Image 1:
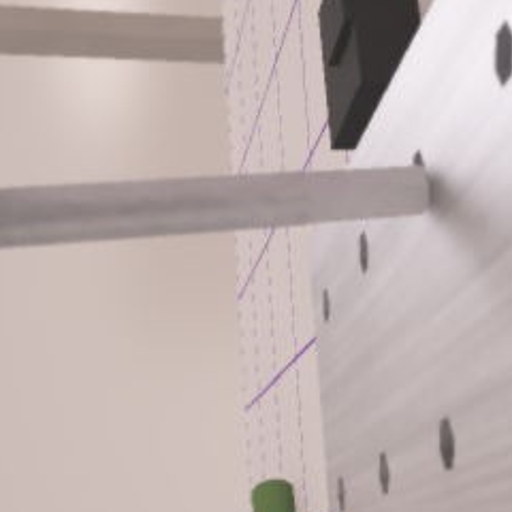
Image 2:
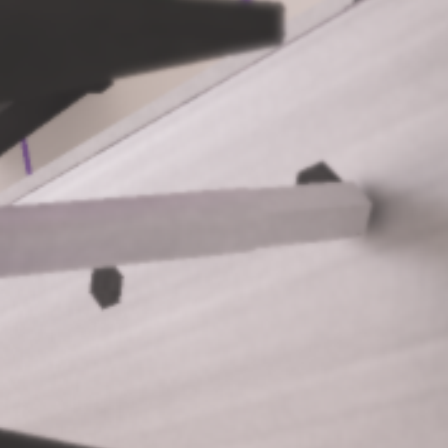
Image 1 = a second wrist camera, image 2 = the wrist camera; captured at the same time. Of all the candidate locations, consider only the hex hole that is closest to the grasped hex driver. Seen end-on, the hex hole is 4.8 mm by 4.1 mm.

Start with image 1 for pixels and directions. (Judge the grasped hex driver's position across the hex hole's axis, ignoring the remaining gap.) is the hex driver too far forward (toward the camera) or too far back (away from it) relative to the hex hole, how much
too far forward, 2.9 mm
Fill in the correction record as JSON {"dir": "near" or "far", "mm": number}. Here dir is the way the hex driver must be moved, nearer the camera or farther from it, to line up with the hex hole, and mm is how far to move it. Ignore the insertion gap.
{"dir": "far", "mm": 2.9}
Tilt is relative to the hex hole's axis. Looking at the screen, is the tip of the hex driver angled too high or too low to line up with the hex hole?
Too high
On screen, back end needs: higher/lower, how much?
Higher, 3.4°
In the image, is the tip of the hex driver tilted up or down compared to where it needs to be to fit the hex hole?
up
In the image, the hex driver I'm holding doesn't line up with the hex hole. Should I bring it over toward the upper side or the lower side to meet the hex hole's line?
upper
